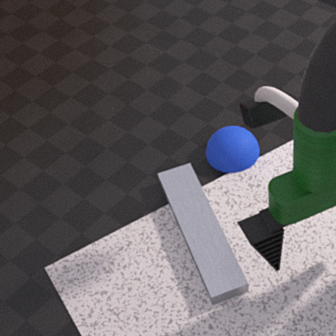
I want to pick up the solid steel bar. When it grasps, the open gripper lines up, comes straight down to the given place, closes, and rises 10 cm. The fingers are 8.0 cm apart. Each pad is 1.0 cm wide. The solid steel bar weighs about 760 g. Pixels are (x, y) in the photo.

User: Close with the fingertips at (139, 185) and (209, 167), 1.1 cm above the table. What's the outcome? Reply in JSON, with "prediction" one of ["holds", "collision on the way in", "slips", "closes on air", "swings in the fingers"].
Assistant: {"prediction": "swings in the fingers"}
